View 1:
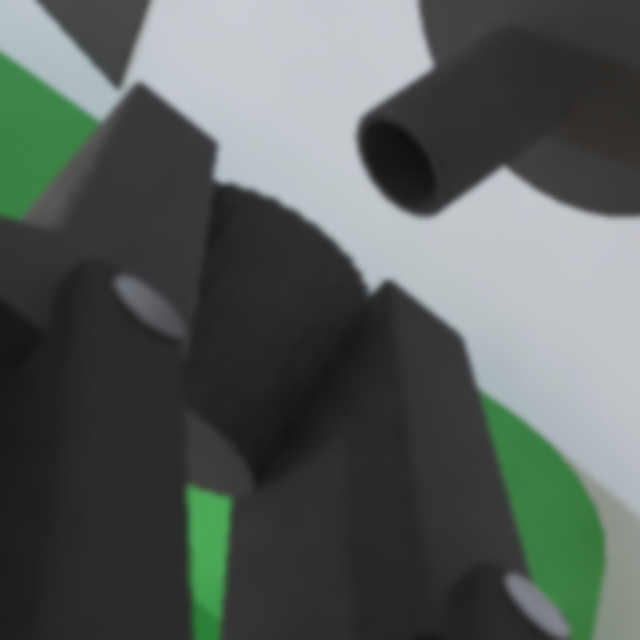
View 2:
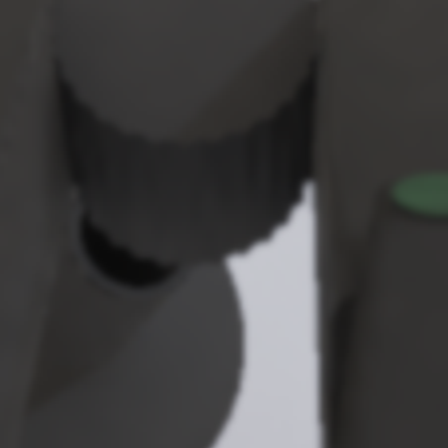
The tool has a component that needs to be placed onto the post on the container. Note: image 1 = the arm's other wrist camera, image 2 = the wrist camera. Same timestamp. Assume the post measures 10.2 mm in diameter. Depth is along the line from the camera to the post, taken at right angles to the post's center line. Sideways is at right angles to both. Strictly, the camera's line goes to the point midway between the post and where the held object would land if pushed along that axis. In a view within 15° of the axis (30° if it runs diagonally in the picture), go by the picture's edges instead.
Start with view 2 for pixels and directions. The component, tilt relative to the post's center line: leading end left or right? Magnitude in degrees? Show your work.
Leading end at [192, 155]
10 mm back along its center line: [188, 83]
If it were straight, that would be at [240, 96]
The difference has a component of 49.7 px left
At about 14.61 px/mm, that's 49.7 / 14.61 = 3.4 mm
Its tail end leans asin(3.4 / 10) = 20° that way, so its leading end points right
Answer: 20° right

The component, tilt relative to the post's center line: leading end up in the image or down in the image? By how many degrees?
4° down
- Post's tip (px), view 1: [399, 165]
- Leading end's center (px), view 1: [274, 250]
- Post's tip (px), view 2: [133, 235]
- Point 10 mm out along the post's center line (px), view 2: [175, 184]
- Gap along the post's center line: 13.6 mm
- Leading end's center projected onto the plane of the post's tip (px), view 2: [133, 225]
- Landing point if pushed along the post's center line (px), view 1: [395, 167]
